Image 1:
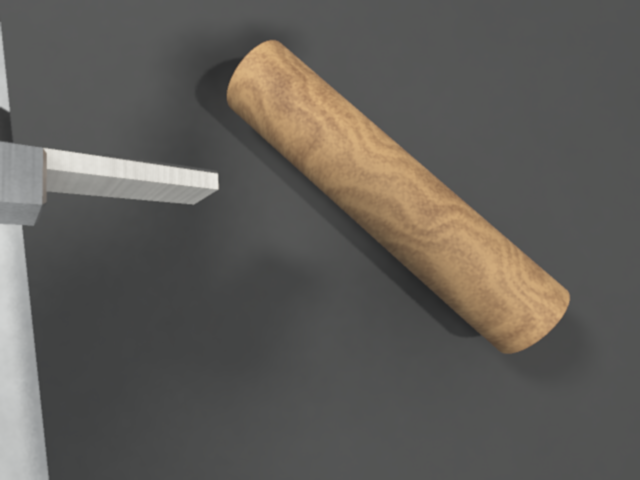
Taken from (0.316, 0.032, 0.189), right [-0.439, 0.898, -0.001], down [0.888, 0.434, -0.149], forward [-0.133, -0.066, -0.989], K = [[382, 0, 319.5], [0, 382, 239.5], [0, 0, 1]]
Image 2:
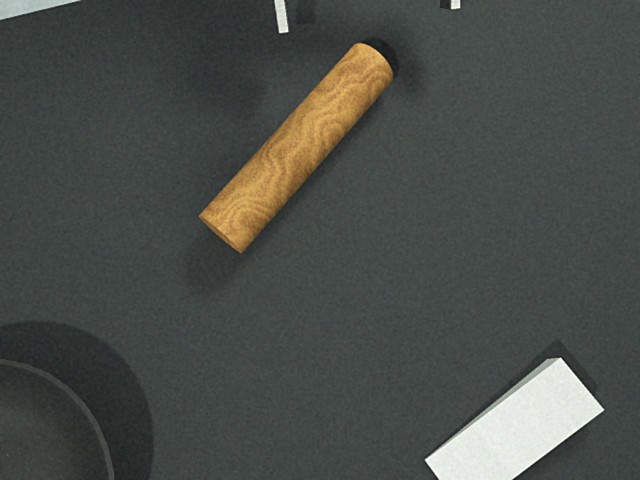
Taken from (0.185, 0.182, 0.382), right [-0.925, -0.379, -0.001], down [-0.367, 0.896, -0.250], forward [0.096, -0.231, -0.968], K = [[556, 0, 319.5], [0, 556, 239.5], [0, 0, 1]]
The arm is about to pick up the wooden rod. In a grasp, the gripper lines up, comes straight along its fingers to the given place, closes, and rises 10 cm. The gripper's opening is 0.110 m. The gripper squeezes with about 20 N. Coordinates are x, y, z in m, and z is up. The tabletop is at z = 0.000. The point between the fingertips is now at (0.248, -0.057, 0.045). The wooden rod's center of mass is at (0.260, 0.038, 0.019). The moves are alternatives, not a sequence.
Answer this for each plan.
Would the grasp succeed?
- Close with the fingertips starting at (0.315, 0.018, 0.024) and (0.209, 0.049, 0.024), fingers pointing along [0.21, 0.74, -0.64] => Yes
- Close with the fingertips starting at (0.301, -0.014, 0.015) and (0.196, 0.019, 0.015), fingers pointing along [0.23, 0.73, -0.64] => Yes
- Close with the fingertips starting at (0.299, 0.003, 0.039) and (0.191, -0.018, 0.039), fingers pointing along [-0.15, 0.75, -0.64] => No
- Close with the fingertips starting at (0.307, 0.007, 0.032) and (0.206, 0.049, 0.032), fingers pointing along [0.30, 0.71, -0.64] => Yes
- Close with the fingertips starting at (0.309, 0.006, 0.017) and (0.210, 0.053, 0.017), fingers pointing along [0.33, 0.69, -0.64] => Yes
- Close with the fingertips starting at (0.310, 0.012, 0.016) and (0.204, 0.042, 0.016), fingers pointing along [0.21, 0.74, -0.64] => Yes
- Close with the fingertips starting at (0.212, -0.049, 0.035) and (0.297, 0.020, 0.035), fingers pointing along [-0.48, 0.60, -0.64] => No
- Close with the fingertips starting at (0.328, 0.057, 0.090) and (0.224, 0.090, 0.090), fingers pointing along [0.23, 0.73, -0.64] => No
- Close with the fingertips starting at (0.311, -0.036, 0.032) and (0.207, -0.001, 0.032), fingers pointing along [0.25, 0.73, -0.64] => Yes
